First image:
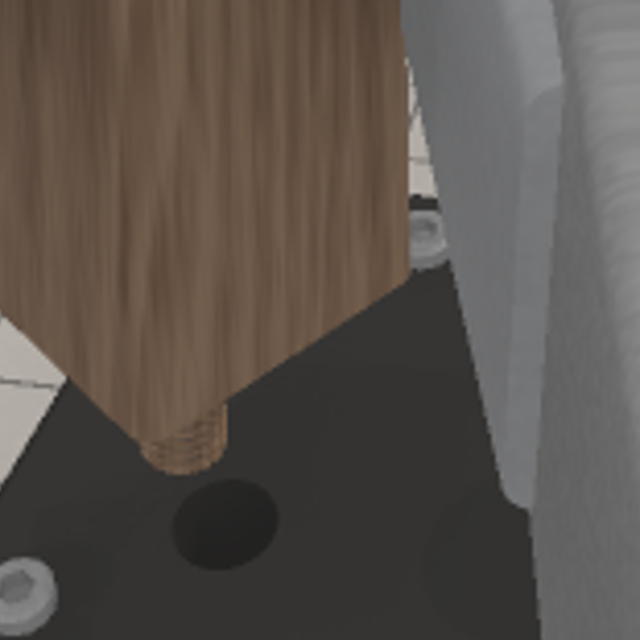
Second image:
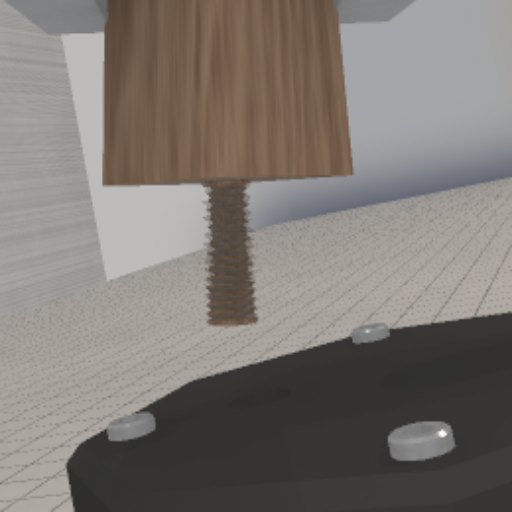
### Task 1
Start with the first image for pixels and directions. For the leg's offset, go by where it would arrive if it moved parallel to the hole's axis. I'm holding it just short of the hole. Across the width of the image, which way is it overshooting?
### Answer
To the left.

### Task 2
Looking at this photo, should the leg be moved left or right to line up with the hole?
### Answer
It should be moved right.

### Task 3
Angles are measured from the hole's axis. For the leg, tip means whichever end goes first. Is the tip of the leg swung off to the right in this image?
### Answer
No.

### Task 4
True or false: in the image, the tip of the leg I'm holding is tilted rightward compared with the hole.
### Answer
False
